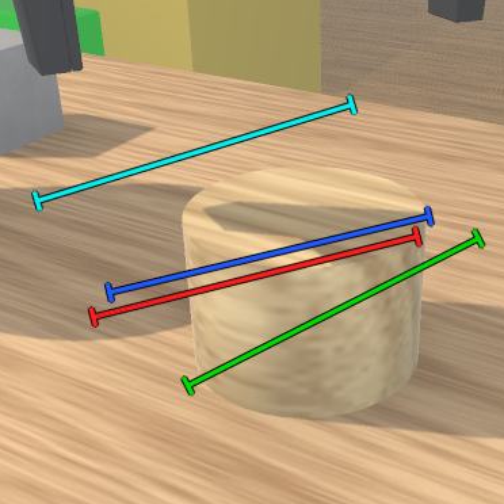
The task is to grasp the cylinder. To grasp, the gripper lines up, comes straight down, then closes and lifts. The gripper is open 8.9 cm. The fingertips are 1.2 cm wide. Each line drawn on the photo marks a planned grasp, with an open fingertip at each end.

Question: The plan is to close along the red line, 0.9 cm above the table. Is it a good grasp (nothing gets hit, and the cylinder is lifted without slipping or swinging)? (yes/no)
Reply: no
